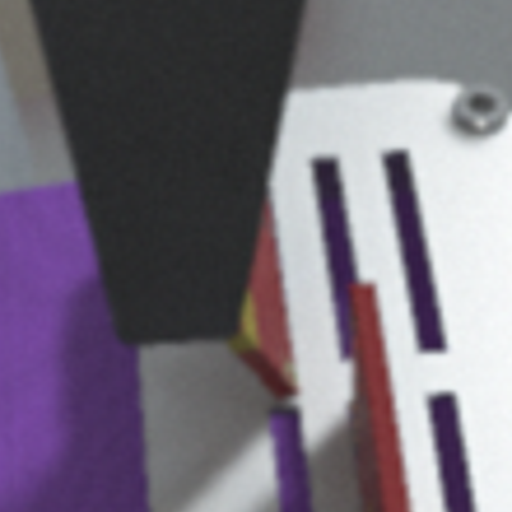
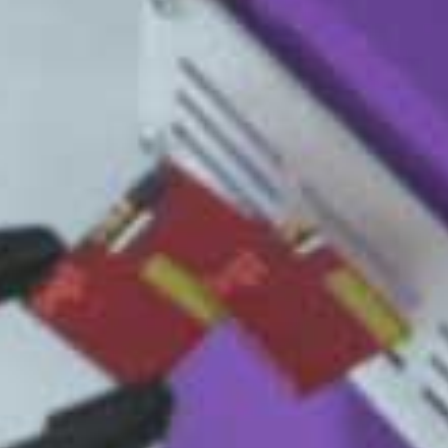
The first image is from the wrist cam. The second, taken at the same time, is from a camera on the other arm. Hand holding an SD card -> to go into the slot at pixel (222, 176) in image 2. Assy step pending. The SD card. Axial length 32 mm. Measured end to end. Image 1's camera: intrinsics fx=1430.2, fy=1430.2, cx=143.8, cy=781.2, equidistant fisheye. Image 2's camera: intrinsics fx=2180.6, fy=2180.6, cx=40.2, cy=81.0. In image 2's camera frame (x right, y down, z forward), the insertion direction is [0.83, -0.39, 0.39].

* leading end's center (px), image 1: x=271, y=279
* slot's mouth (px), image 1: x=265, y=260
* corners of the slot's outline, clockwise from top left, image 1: x=238, y=165, x=267, y=161, x=295, y=366, x=263, y=370
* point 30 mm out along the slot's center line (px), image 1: x=240, y=43
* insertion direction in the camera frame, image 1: [0.14, 0.26, 0.96]
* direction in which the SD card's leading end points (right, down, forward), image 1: [0.36, 0.05, 0.93]
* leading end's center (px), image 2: x=226, y=200
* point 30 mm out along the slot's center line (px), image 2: x=55, y=262
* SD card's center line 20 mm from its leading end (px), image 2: x=133, y=293
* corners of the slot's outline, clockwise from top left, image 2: x=174, y=118, x=275, y=224, x=273, y=237, x=173, y=131
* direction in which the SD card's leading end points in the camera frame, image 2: [0.69, -0.65, 0.30]
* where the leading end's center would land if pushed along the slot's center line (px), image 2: x=239, y=193
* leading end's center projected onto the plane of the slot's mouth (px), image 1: x=273, y=295

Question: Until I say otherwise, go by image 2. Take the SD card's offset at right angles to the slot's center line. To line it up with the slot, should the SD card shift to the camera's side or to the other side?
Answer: the other side

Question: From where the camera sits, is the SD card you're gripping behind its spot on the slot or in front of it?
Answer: In front

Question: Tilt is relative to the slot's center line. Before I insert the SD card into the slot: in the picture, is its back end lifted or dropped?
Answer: Dropped

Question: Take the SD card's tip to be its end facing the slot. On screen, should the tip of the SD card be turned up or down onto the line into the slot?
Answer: down

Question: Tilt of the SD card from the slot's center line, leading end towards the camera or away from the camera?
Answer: towards

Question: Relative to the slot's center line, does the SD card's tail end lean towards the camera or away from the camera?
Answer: away
